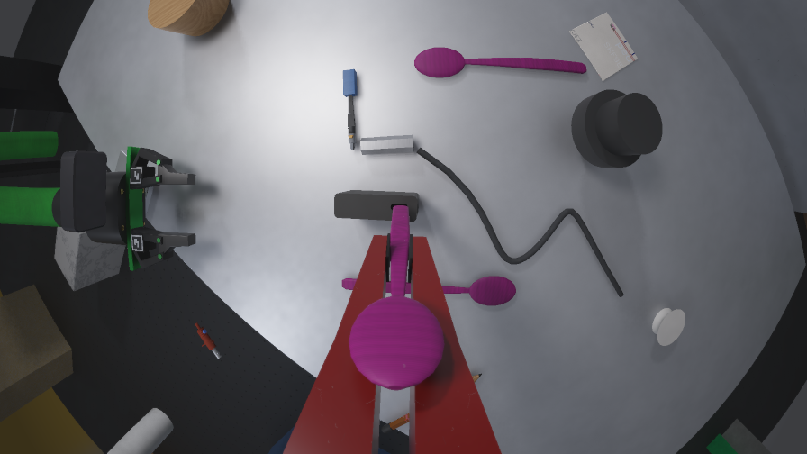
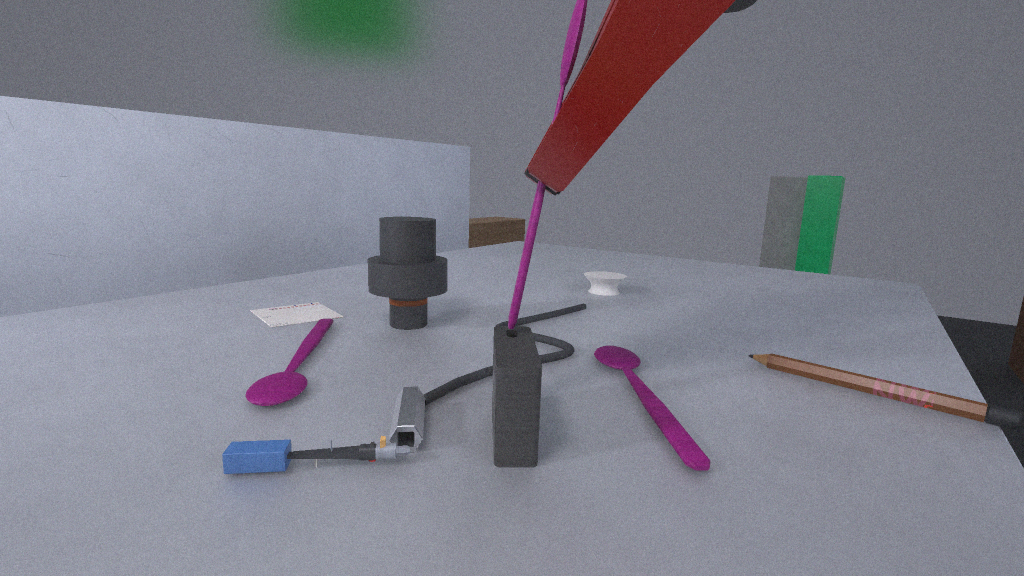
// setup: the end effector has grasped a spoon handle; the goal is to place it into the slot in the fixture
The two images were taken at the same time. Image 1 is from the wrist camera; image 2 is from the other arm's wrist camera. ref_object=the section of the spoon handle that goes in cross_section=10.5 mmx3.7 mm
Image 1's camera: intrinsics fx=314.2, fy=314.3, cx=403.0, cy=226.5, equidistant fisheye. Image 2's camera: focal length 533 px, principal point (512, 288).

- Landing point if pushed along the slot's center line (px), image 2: (510, 332)
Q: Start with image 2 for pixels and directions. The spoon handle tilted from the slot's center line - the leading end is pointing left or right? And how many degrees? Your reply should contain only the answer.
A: Left, 10°
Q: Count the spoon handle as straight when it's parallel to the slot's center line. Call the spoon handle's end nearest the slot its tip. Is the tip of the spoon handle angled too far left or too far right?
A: Too far left
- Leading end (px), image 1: (400, 207)
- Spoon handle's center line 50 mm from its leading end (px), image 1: (400, 234)
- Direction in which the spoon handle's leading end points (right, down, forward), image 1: [0.00, -0.35, 0.94]
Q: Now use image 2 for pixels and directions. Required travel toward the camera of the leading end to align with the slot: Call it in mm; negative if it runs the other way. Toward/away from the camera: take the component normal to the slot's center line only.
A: 1.3
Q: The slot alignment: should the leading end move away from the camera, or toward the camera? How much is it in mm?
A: Toward, 1.3 mm
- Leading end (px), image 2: (510, 327)
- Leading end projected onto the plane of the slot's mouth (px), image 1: (401, 206)
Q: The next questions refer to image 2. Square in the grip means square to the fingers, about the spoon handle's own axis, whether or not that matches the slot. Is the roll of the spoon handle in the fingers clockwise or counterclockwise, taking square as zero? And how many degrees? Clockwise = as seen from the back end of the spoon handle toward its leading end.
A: 0°
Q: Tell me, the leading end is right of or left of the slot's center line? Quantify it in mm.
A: Left, 0.6 mm
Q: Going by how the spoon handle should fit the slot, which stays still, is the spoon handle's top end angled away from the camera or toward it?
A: The top end is angled 5 degrees away from the camera.
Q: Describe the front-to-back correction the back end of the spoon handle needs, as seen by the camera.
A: Leaning toward the camera
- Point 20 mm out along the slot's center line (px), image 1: (396, 210)
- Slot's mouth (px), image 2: (511, 333)
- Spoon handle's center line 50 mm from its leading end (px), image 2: (533, 221)
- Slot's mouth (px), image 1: (399, 207)
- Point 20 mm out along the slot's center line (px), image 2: (513, 291)
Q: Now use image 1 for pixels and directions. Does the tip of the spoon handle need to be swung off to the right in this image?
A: Yes.
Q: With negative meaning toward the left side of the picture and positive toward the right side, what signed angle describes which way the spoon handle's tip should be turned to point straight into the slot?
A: +4°
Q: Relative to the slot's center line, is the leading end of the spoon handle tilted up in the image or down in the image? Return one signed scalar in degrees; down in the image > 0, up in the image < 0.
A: -11
